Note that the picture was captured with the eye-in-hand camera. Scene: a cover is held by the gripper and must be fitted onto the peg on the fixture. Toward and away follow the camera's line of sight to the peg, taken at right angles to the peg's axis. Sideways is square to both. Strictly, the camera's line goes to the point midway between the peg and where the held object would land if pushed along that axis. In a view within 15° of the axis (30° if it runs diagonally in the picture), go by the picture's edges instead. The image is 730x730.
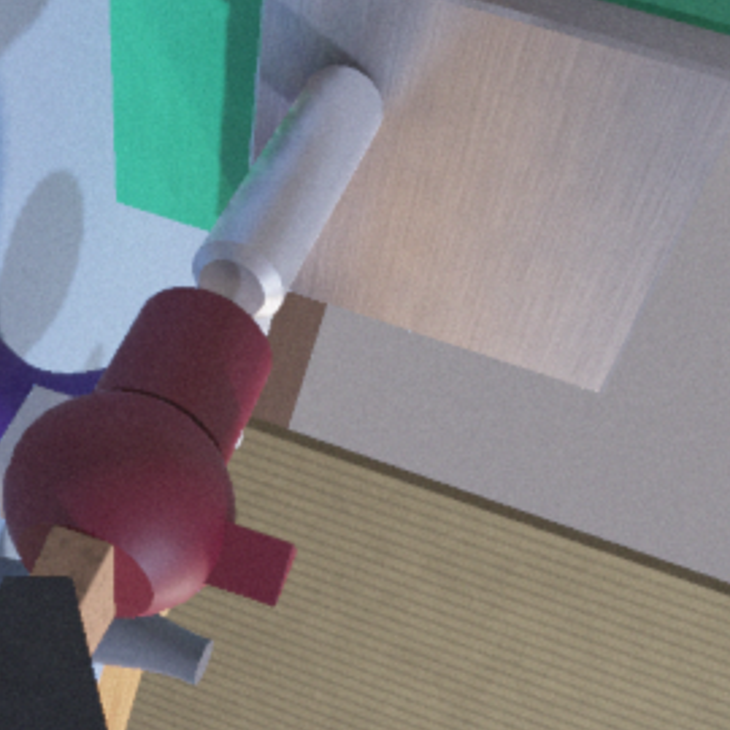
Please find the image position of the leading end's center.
(205, 342)

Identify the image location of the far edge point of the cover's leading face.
(181, 382)

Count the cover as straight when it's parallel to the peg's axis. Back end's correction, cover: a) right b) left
b

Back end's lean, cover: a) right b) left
a

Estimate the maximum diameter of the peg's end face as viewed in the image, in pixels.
73

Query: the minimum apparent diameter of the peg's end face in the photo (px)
51

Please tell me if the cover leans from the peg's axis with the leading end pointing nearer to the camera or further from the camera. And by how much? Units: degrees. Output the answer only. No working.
1.1° further

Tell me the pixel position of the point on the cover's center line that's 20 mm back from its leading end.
(155, 437)

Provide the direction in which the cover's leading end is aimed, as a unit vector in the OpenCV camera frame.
[0.32, -0.77, 0.55]

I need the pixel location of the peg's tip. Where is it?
(231, 289)

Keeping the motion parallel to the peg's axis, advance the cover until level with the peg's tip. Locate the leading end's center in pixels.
(230, 300)

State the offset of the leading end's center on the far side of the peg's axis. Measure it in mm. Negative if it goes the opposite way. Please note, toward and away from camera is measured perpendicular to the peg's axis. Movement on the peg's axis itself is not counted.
2

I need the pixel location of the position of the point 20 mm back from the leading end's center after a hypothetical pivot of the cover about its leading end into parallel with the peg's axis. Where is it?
(149, 435)

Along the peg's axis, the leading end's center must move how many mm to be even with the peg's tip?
10 mm

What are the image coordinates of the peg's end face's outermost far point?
(219, 310)

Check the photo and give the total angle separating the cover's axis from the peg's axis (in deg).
2.8
